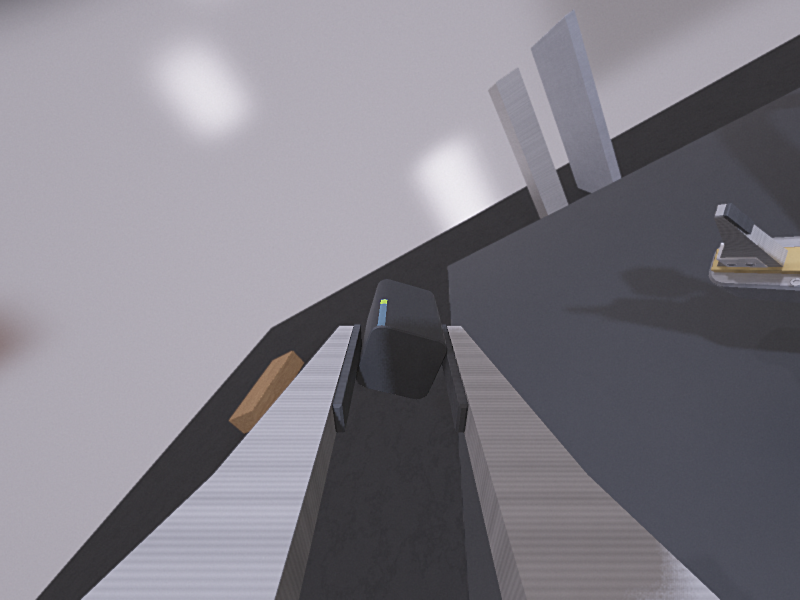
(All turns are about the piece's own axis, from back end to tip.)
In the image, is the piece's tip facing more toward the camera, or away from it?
away

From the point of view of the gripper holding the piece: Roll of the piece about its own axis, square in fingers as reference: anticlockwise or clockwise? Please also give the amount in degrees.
17 deg clockwise

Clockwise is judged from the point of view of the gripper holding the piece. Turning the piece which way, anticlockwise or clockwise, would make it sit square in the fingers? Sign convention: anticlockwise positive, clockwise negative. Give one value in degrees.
17

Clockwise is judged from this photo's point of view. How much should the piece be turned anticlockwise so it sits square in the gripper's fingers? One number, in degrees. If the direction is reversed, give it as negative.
17
